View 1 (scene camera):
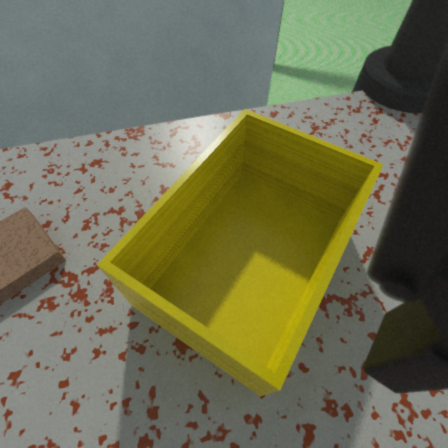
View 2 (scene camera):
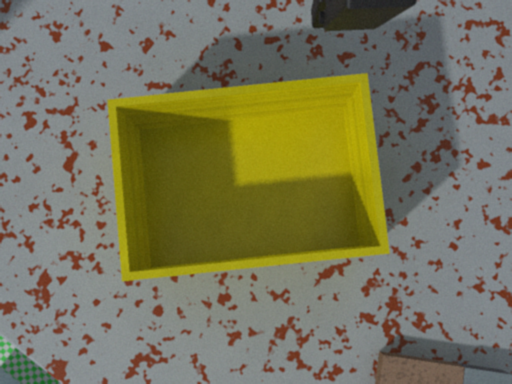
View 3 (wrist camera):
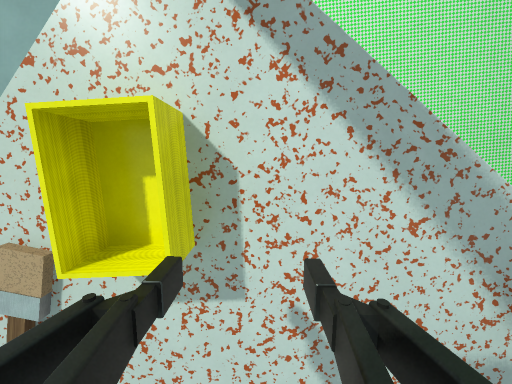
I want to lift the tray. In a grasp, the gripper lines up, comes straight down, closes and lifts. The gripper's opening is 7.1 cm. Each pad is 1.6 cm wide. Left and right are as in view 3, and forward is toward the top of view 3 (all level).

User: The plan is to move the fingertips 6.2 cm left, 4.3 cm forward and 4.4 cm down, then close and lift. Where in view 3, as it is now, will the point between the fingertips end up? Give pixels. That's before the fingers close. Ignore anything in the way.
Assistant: (165, 189)

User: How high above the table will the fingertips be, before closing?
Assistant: 5.0 cm

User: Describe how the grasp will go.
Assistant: It's held firmly, and lifts cleanly.
